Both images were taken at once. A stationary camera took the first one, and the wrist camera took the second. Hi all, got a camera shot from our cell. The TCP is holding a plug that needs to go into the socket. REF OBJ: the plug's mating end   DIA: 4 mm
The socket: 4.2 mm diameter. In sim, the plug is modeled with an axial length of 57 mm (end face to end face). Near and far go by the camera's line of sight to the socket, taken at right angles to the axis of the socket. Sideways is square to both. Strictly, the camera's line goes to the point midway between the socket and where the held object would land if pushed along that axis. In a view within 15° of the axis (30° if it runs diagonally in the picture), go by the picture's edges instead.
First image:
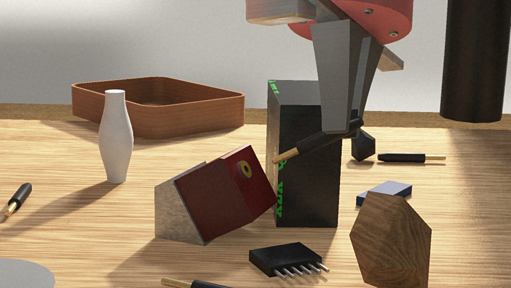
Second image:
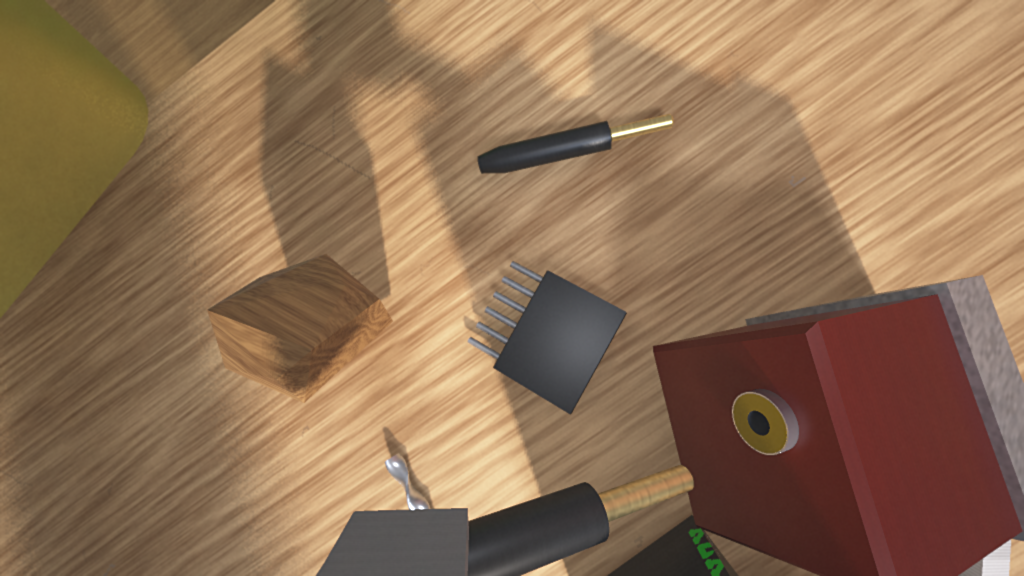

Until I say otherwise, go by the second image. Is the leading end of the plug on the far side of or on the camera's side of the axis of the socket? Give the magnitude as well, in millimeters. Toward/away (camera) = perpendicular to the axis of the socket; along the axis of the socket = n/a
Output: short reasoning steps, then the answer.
The second image: leading end at [687, 476], socket at [758, 423]
The first image: leading end at [273, 161], socket at [246, 169]
Let g be the gap along the axis, d the offset away from the second image's camera, and s the offset downward in the second image
s ≈ 4.0 mm
In the second image it looks 13.5 mm out along the axis: 0.69 g + 0.72 d - 0.02 s = 13.5
In the first image it looks 2.8 mm across the axis (down is positive): 0.92 d - 0.38 s = 2.8
Solving: g = 14.8 mm, d = 4.7 mm
Final answer: far side, 4.7 mm
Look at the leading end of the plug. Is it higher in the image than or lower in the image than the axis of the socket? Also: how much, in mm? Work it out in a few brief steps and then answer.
Leading end at [687, 476], socket at [758, 423]
Gap along the axis ≈ 14.8 mm
Pushed straight in, it lands at [752, 452]
Its miss has a component of 26.2 px down in the image
Scale that way ≈ 6.59 px/mm
Offset = 26.2 / 6.59 = 4.0 mm
Final answer: lower, 4.0 mm
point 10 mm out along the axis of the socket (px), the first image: [260, 162]
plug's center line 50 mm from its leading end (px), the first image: [349, 125]
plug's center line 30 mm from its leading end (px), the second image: [518, 538]
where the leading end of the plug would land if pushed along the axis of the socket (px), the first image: [252, 171]
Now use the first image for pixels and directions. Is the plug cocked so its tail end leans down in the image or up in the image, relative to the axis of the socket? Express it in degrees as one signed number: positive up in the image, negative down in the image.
0
